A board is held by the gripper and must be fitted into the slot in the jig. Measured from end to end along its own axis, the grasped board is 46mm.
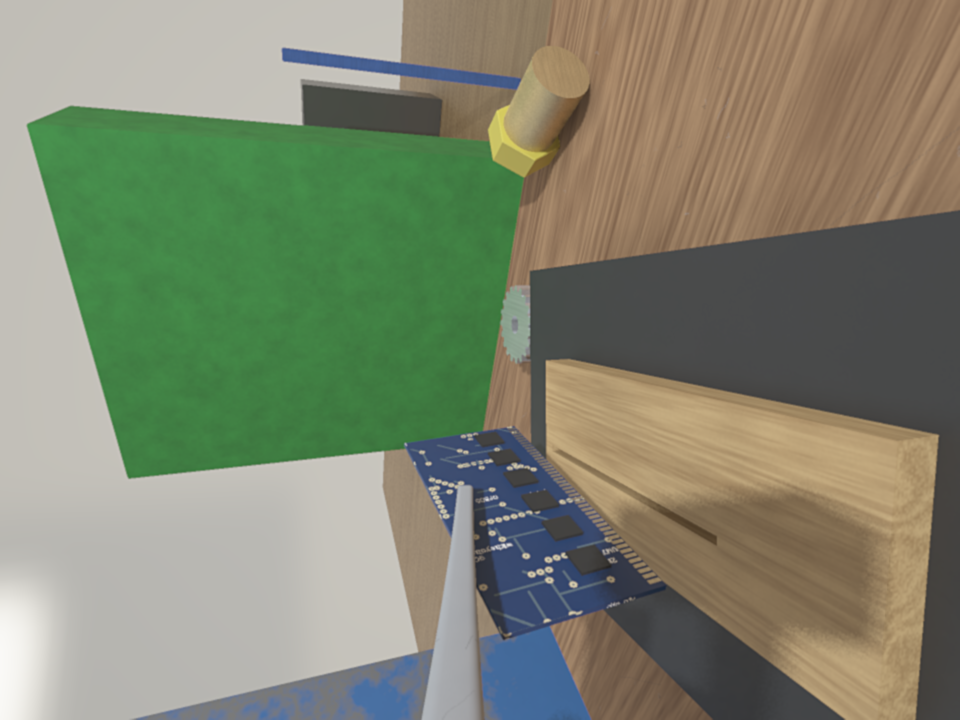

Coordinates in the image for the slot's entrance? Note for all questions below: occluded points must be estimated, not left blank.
(614, 483)
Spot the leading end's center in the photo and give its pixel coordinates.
(573, 489)
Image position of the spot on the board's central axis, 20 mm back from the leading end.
(518, 500)
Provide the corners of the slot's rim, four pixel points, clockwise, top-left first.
(554, 445), (713, 534), (712, 543), (554, 452)
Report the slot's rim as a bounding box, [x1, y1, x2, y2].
[554, 445, 713, 543]
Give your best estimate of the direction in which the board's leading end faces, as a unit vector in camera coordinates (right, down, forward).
[0.93, -0.10, 0.35]
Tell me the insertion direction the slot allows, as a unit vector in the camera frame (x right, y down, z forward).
[0.95, -0.05, 0.32]
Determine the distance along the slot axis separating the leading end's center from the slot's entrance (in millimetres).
16 mm
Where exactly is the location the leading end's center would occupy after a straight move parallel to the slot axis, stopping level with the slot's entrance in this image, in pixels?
(614, 483)
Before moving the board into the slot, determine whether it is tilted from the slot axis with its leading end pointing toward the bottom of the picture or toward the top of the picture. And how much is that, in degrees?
up, 3°
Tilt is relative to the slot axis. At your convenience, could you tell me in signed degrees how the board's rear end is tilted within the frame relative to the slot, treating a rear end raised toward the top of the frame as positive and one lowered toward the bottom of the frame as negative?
-3°
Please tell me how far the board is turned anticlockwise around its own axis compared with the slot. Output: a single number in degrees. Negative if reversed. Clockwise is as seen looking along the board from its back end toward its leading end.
-14
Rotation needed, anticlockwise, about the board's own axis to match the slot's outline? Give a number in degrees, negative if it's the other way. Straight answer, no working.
14
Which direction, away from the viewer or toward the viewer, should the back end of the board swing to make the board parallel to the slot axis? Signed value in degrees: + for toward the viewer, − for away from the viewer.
-1
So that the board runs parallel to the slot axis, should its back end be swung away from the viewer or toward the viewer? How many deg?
away, 1°
